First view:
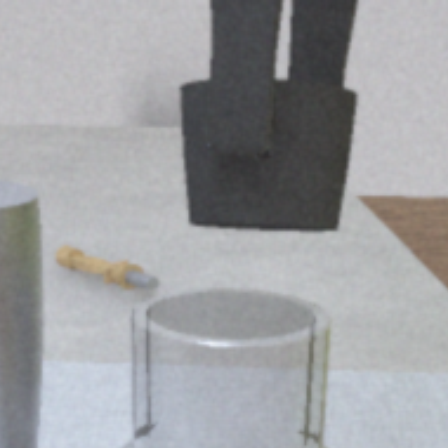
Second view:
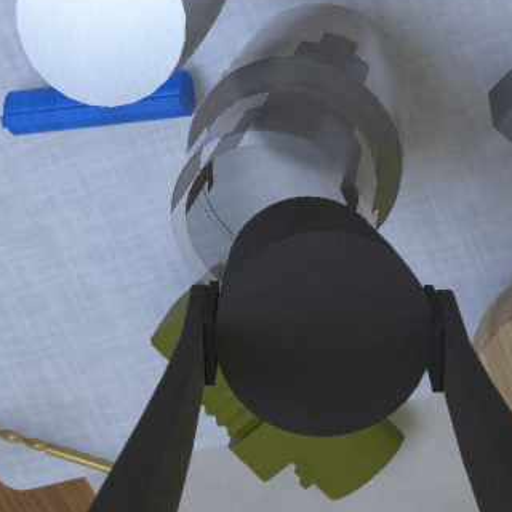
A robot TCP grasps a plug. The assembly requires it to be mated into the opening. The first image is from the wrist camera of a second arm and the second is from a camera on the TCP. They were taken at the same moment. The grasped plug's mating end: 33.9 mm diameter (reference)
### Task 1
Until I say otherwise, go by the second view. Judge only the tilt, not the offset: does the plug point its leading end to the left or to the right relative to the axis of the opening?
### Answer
Left
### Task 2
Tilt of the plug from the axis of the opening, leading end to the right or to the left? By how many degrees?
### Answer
11° left
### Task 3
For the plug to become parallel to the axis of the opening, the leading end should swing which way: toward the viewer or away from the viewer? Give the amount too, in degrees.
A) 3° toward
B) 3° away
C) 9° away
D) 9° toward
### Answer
D
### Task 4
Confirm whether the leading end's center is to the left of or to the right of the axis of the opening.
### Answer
Right
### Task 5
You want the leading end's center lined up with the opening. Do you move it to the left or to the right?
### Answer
Left
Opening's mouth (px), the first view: (231, 313)
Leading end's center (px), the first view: (263, 227)
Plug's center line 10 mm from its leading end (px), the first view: (265, 176)
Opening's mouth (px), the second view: (266, 223)
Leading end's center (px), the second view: (306, 273)
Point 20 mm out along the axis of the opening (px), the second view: (248, 267)
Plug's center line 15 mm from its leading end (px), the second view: (316, 307)
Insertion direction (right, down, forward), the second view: [0.24, -0.24, 0.94]
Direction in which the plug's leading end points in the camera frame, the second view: [0.01, -0.16, 0.99]
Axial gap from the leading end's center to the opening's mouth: 15.8 mm
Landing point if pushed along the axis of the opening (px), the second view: (316, 238)
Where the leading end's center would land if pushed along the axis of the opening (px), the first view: (260, 303)
